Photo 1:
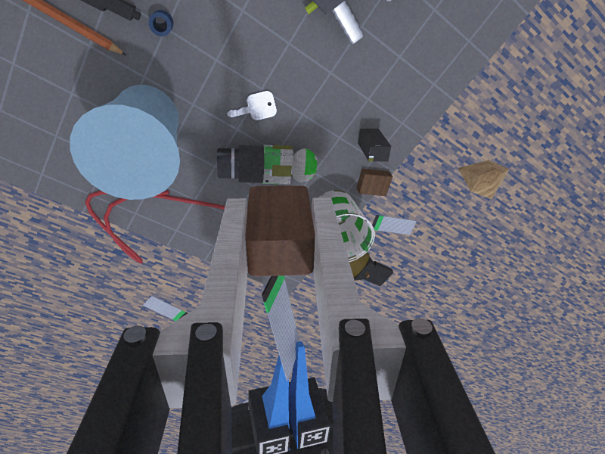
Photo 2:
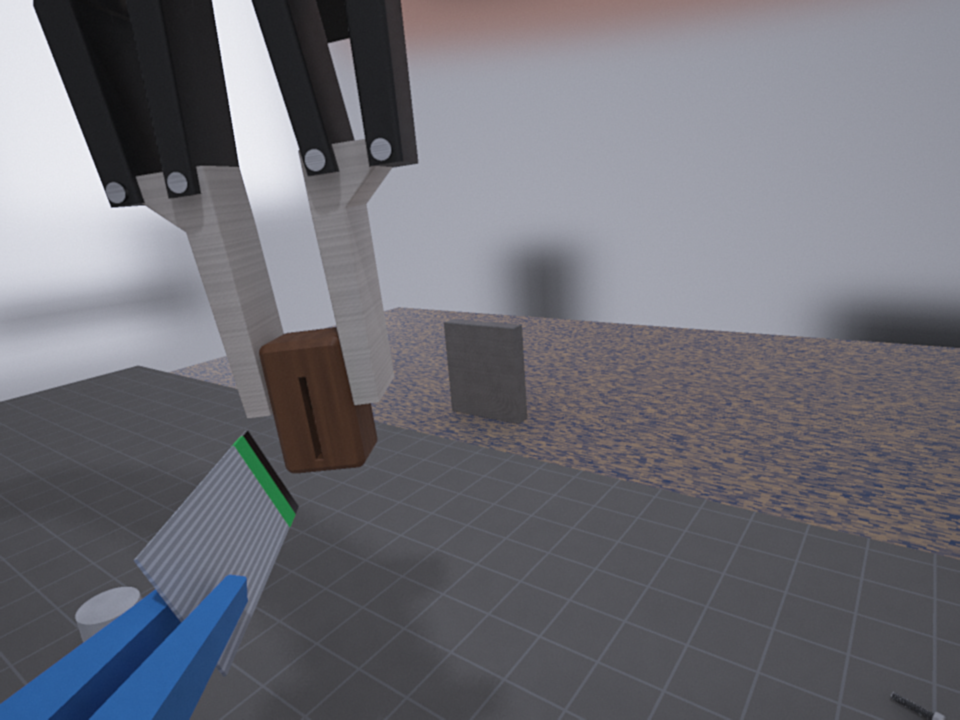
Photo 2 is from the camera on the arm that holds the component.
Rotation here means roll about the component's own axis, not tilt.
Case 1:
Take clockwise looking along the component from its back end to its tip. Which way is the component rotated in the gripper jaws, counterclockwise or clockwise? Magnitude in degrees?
Counterclockwise, 32 degrees
